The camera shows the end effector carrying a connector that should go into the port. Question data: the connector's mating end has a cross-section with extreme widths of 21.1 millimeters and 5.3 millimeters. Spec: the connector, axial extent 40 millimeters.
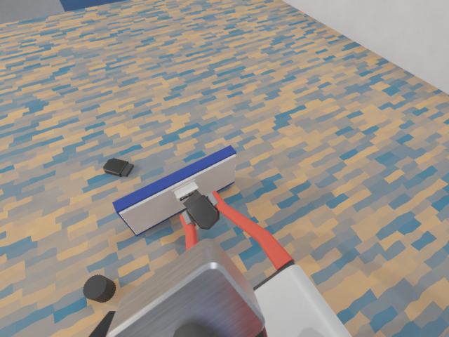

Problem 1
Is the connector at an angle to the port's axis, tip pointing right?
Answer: No
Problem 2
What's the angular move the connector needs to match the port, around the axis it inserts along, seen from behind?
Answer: 19.8 degrees clockwise
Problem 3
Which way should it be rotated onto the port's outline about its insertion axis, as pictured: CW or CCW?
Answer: CW
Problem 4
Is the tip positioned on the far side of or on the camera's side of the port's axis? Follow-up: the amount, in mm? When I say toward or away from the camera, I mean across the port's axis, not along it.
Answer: Unclear from this view: somewhere between 6.0 mm to the camera's side and 4.0 mm to the far side. A closer look or another angle would help.
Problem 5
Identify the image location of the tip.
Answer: [190, 197]
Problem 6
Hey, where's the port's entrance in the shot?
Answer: [188, 195]
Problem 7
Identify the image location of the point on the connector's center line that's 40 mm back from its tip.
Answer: [213, 223]
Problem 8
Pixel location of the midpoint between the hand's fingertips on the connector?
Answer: [198, 204]
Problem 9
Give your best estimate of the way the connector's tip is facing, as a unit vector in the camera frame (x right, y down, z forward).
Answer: [-0.65, -0.63, 0.42]
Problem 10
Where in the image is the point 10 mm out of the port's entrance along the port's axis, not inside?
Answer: [193, 201]
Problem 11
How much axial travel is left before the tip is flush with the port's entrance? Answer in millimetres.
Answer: 5.5 mm
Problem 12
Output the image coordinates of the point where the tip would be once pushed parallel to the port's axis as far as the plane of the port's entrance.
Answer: [188, 193]
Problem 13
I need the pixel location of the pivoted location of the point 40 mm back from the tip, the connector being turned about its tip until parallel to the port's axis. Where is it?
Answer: [209, 226]
